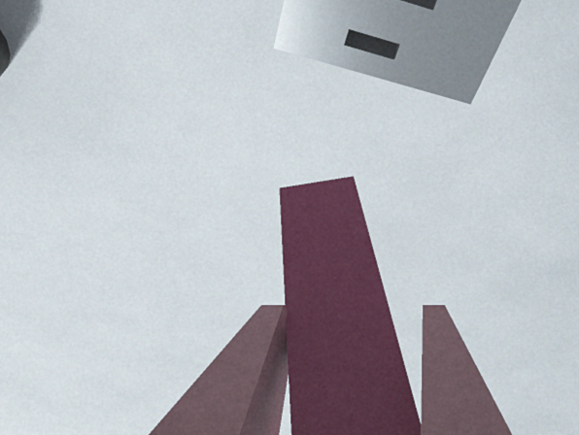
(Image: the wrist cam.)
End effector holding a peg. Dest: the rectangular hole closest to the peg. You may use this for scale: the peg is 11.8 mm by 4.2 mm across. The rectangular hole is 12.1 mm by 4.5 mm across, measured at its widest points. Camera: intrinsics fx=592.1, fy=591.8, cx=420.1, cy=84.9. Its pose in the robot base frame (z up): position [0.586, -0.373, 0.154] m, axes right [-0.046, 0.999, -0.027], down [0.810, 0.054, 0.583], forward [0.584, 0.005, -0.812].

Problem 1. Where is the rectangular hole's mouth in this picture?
x=371, y=44
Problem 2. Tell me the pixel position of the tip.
x=318, y=193
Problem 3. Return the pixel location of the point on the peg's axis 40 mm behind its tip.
x=352, y=407
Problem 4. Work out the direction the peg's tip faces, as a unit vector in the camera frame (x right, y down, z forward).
[-0.24, -0.37, 0.90]
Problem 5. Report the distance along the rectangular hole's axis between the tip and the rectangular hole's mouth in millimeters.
48 mm
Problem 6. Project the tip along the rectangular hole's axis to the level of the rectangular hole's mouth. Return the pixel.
x=353, y=38
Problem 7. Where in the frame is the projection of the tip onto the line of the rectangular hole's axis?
x=344, y=200
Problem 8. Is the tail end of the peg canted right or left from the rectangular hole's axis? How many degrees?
Right, 12°
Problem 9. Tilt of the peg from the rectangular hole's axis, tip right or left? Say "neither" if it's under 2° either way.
Left
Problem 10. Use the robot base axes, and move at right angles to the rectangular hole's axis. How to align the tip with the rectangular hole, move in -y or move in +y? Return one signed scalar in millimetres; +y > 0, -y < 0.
4
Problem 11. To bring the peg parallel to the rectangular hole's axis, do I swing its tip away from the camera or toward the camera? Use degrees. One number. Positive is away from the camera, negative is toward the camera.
-16
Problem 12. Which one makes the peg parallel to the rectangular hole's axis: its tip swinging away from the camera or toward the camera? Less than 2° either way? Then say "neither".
Toward
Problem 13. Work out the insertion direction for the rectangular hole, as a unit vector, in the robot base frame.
[0.00, 0.00, -1.00]
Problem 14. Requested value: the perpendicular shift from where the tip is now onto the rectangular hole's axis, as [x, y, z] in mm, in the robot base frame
[1.3, 4.1, 0.0]
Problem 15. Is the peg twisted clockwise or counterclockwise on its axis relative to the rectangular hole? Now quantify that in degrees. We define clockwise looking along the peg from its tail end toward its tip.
Counterclockwise, 19°
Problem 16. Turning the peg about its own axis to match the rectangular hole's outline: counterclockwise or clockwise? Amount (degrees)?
Clockwise, 19°
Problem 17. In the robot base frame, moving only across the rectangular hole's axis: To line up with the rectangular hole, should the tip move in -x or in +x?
+x
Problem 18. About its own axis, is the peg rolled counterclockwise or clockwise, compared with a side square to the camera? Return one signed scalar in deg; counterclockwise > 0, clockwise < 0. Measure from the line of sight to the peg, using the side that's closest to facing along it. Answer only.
-2
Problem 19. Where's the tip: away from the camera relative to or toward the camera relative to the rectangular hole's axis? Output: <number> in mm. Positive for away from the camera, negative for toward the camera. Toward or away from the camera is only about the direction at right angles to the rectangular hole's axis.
-1
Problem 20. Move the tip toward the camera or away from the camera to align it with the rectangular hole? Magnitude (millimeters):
Away, 1 mm
